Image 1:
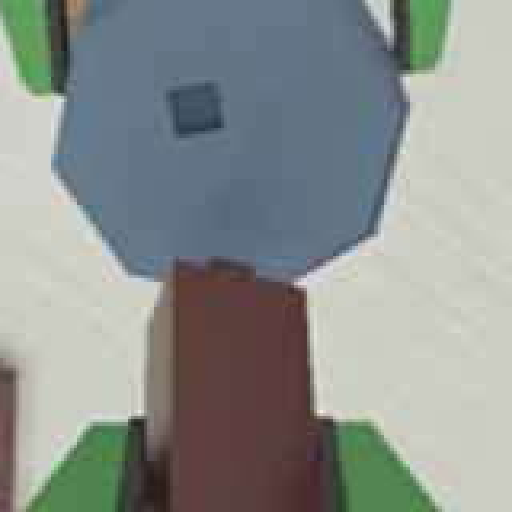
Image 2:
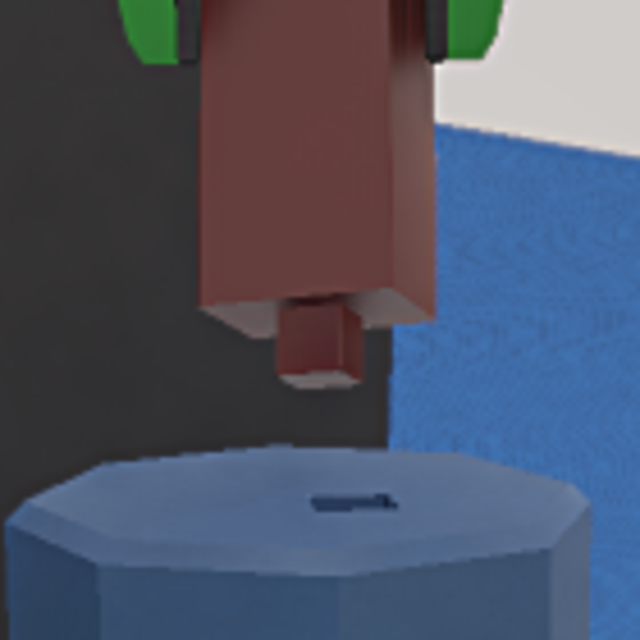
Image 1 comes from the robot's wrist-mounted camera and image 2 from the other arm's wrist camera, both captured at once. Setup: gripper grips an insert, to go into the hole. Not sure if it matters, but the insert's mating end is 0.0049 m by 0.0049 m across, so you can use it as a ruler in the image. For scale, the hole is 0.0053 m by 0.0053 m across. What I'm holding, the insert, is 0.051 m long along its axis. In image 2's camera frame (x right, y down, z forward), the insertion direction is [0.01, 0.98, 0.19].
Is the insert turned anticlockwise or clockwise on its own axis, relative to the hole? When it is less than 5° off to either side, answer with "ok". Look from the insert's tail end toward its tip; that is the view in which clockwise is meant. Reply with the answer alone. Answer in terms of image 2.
clockwise
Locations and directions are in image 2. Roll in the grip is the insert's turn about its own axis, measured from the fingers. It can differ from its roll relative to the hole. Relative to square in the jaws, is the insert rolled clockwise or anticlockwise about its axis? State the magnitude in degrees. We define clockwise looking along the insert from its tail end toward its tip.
clockwise, 18°
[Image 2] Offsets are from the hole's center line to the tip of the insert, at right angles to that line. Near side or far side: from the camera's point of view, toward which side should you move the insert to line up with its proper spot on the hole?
Near side
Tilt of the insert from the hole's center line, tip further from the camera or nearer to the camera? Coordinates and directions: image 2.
nearer
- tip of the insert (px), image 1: (225, 276)
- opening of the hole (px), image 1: (196, 110)
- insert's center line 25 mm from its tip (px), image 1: (228, 458)
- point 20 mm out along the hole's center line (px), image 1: (192, 173)
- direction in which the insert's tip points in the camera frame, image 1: [-0.02, -0.67, 0.74]
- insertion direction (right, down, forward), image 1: [-0.01, -0.37, 0.93]
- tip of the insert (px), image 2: (319, 380)
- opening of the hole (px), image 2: (353, 502)
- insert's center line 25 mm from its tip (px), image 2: (318, 42)
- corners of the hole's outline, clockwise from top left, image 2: (307, 495), (388, 493), (400, 508), (316, 511)
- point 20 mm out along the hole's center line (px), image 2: (350, 189)
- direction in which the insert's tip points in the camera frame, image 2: [0.00, 0.99, -0.17]
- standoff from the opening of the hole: 5.5 mm
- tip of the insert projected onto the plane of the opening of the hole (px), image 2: (320, 457)
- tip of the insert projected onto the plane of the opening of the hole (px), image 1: (225, 256)
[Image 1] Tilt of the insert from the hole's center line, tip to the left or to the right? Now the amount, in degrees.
left, 1°
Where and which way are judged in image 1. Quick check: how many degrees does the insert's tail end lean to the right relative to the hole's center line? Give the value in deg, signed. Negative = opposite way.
+1
